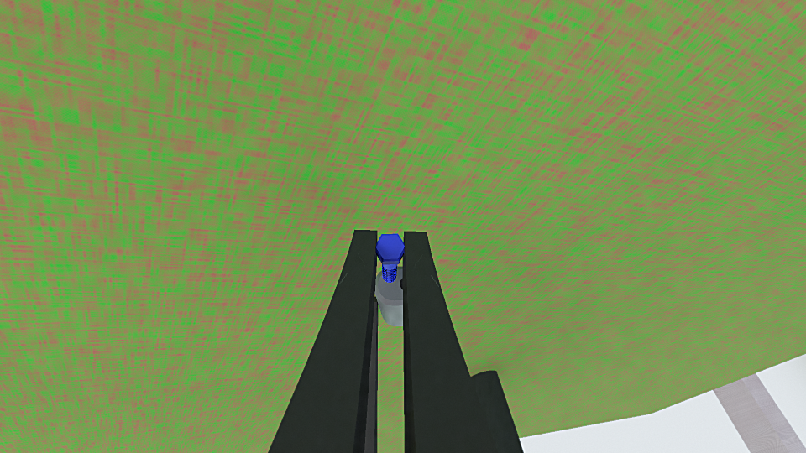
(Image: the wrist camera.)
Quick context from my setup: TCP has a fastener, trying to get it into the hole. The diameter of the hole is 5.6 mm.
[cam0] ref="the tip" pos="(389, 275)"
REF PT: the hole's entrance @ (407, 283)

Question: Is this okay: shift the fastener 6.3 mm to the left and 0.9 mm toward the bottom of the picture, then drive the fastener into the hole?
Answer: No. That move goes the wrong way. Swing the fastener's rear end 2 deg to the left, pivoting on its tip. Move the fastener 6.3 mm to the right and 0.9 mm toward the bottom of the picture. Then push it straight in.
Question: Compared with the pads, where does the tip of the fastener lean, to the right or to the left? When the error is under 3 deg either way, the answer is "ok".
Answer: ok
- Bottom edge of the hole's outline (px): (407, 291)
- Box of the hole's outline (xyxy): [399, 276, 414, 291]
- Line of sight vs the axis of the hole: 12 deg
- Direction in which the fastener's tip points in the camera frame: [-0.03, 0.32, 0.95]
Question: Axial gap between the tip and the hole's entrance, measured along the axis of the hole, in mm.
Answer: Can't tell exactly from nearly end-on: about 1 to 18 mm. A look from the side would help.
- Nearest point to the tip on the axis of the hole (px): (407, 278)
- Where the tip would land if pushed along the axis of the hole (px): (390, 281)
